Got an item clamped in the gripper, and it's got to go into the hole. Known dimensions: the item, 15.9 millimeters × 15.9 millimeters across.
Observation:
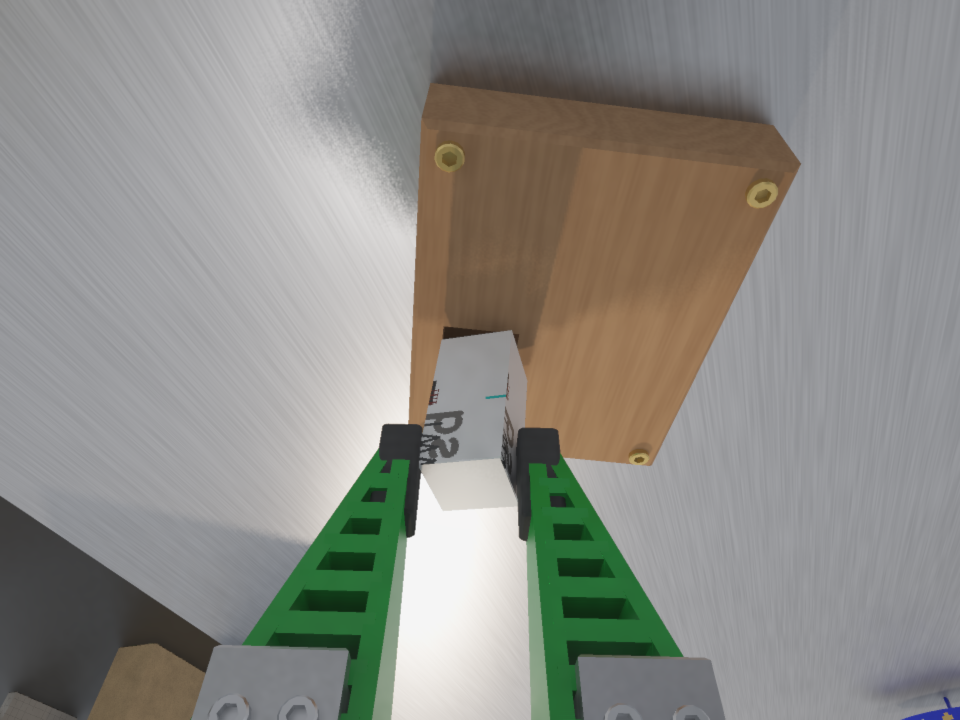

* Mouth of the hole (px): [477, 357]
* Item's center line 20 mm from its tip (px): [476, 428]
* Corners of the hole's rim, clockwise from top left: [443, 326], [519, 334], [508, 386], [438, 379]
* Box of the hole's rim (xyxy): [438, 326, 519, 386]
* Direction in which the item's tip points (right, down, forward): [0.10, -0.70, 0.71]
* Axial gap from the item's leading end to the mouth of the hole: 3 mm
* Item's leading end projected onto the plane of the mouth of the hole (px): [485, 350]
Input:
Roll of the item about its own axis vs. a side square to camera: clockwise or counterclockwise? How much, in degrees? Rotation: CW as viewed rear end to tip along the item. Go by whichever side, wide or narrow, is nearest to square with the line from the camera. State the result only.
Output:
20° counterclockwise
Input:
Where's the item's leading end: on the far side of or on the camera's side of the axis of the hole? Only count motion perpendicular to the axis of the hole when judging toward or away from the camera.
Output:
Camera's side
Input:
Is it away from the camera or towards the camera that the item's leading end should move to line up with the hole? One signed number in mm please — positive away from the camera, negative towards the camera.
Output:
+2
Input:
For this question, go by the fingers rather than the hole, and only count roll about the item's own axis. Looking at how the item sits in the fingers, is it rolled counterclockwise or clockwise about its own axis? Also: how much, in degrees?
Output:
17° counterclockwise
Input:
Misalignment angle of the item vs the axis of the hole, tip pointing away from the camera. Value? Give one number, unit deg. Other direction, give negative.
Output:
-1
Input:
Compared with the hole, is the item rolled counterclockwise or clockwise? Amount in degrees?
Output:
21° counterclockwise
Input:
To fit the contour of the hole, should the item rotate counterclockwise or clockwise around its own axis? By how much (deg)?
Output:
21° clockwise
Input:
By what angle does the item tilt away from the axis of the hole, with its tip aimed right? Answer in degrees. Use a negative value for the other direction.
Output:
+3
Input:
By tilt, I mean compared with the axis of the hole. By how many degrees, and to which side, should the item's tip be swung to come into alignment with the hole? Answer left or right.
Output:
3 degrees, left
